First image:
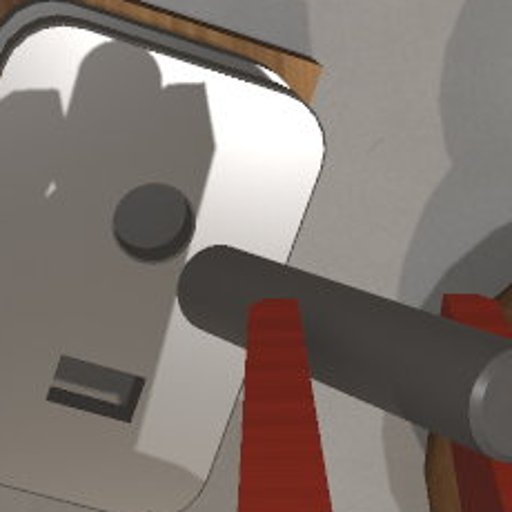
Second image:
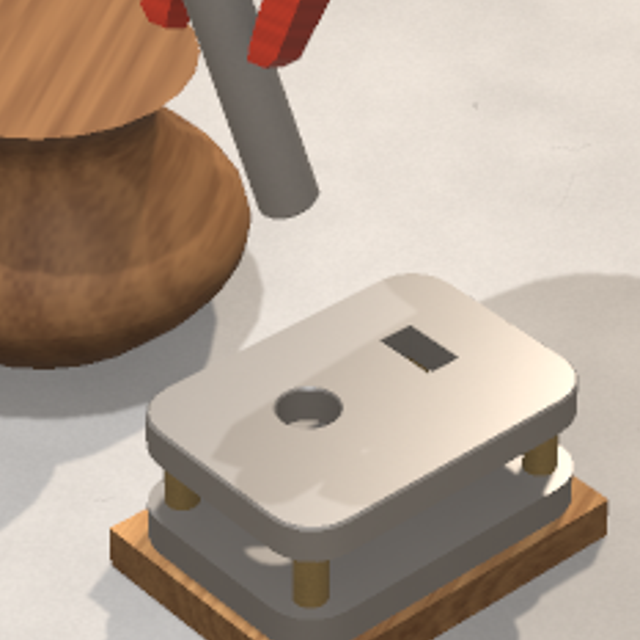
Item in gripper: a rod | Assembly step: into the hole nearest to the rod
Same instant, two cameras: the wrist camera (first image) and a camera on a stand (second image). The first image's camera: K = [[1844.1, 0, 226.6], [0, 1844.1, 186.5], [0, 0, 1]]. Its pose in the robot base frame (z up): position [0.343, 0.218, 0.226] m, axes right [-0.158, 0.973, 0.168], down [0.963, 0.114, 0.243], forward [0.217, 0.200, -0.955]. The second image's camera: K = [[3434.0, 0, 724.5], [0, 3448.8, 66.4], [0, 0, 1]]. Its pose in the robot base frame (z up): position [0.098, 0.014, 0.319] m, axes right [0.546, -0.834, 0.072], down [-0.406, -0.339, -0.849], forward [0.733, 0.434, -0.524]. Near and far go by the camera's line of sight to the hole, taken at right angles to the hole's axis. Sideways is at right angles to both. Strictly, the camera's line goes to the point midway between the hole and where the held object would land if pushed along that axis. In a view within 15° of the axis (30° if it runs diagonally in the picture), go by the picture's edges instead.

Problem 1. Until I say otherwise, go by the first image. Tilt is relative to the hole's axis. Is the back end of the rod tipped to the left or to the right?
right

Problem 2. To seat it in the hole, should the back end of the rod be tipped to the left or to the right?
left

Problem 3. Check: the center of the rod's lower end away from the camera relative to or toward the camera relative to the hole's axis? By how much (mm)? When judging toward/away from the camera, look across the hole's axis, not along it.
2.5 mm toward
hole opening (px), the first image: (154, 223)
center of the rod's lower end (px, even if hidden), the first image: (214, 287)
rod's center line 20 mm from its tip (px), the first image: (317, 327)
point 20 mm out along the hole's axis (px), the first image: (179, 275)
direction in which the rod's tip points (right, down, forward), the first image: [-0.44, -0.12, 0.89]
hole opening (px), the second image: (308, 407)
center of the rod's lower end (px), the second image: (290, 203)
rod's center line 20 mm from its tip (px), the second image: (245, 75)
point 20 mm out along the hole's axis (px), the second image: (309, 288)
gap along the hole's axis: 35.3 mm
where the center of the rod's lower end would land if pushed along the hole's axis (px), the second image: (288, 418)
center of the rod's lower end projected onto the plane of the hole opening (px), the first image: (164, 194)
